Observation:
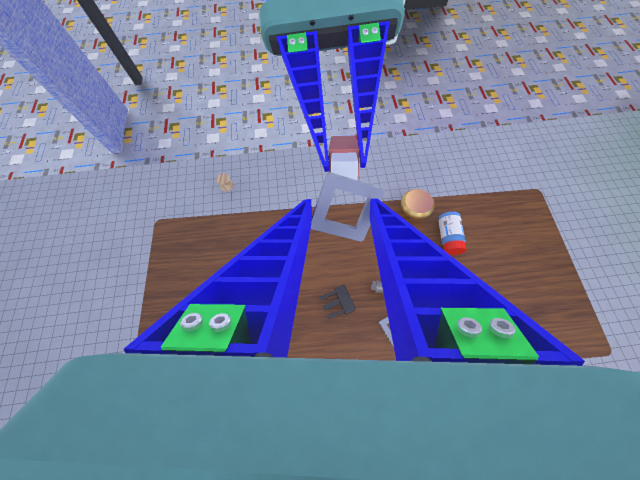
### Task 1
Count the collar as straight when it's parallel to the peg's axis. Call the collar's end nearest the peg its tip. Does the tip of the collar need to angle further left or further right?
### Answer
Further right

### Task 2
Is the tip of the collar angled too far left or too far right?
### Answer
Too far left

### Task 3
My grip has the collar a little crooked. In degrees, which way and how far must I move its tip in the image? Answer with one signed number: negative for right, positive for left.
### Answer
-8°

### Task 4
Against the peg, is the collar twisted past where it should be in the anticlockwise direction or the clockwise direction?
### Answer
clockwise

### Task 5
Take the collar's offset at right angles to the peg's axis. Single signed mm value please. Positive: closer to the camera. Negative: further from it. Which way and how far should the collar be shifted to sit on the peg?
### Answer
6.3

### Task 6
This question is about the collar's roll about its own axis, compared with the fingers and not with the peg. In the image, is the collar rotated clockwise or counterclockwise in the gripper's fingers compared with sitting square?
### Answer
clockwise

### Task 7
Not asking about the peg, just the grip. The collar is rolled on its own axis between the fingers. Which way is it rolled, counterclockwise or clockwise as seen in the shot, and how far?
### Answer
Clockwise, 20°
